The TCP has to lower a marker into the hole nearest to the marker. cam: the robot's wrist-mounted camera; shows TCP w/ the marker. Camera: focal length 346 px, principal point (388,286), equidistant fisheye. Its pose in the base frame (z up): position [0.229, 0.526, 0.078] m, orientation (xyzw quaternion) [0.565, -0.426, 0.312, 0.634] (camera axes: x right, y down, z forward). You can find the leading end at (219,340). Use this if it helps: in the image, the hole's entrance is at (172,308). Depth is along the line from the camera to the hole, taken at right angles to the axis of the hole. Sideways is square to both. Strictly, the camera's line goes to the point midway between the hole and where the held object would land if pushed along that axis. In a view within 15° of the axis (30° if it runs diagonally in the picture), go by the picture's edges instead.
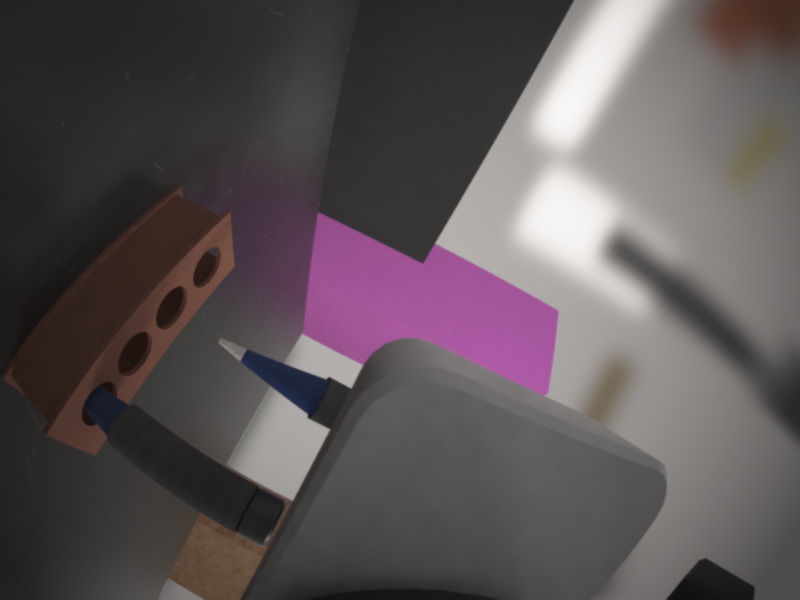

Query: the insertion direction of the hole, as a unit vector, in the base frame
[0.00, 0.00, -1.00]
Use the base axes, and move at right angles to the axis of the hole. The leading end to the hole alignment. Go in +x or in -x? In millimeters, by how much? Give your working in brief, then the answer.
Move down in the image ≈ -0.4 mm, along [-0.85, 0.53, 0.00]
Move away from the camera ≈ 0.9 mm, along [-0.53, -0.85, 0.00]
x: -0.4 × -0.85 + 0.9 × -0.53 = -0.1 mm
Final answer: 0.1 mm -x
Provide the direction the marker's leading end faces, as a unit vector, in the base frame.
[0.12, 0.17, -0.98]
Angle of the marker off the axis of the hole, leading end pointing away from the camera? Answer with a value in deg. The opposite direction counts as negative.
-12
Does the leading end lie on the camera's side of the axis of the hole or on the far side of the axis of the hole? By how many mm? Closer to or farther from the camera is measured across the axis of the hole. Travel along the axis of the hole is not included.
0.9 mm to the camera's side
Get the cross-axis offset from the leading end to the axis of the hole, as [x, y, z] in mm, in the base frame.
[-0.2, -0.9, 0.0]
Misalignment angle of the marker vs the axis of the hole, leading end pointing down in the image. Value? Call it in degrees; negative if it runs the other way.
-1
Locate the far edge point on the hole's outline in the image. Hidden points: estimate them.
(181,314)
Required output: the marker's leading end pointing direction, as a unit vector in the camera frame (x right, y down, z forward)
[-0.83, -0.52, -0.19]
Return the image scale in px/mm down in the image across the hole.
2.4
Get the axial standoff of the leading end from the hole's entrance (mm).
26.2
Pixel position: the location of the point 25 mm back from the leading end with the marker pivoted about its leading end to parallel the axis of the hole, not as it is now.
(274,372)
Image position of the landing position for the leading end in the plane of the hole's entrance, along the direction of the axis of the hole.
(170,308)
